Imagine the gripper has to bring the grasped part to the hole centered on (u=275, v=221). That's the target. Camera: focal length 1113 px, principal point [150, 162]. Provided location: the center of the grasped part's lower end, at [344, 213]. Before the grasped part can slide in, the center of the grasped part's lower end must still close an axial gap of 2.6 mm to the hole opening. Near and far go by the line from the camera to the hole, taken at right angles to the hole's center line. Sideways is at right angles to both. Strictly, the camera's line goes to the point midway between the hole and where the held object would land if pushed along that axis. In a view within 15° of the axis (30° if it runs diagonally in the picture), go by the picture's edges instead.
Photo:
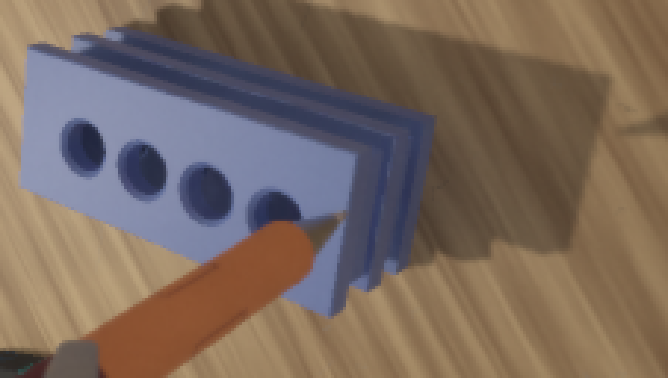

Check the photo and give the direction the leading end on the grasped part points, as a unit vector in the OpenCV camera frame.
[0.58, -0.26, 0.77]

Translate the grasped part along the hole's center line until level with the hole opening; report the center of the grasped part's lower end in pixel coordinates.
[351, 209]

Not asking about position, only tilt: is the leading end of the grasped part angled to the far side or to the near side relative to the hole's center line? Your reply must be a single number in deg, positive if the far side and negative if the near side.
2

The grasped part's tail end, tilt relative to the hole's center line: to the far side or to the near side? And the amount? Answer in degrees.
2 degrees to the near side

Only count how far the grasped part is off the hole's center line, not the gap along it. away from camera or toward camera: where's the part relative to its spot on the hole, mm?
toward camera, 17.3 mm

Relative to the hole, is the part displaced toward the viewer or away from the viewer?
Toward the viewer

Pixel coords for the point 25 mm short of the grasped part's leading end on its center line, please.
[280, 255]

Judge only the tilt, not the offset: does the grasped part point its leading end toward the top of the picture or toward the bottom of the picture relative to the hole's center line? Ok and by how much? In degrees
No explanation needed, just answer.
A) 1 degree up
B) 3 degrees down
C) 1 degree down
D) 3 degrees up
D

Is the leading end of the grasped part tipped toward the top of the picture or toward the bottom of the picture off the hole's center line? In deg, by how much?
3 degrees up

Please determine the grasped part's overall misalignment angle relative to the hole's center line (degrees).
3
